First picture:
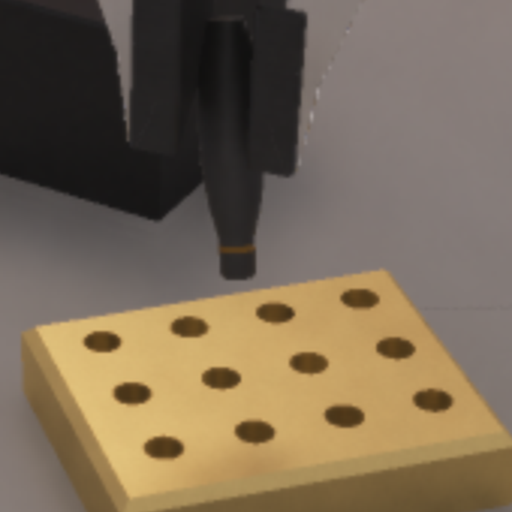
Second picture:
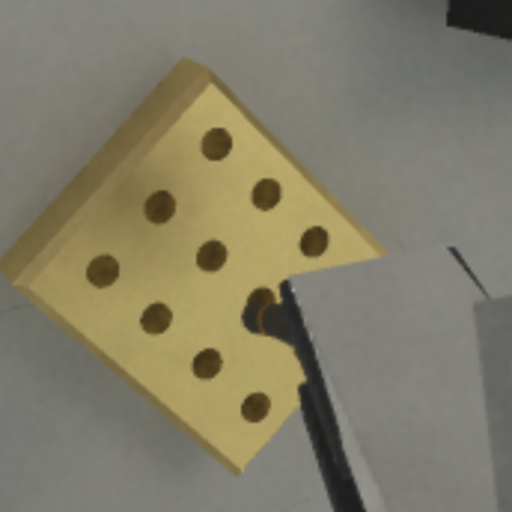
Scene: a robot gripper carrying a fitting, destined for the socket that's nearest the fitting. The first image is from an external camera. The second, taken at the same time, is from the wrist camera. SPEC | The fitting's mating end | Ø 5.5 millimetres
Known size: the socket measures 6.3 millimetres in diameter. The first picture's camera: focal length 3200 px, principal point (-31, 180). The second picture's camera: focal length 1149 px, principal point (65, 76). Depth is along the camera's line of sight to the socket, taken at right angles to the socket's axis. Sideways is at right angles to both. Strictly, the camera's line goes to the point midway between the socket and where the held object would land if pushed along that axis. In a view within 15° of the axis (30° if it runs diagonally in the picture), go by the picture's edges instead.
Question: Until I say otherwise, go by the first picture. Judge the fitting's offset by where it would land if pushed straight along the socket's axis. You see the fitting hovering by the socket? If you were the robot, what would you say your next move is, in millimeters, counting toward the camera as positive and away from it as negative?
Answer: -3.2 mm
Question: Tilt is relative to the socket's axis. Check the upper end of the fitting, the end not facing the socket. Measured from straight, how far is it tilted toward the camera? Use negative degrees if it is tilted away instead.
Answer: -21°
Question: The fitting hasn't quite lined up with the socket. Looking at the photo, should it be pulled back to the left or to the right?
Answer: It should be pulled back to the left.
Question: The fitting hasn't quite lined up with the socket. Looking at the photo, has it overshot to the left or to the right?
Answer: It has overshot to the right.
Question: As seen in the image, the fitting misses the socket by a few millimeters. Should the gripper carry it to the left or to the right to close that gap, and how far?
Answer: To the left, 2.1 mm
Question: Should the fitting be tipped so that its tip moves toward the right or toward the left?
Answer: Its tip should move toward the left.
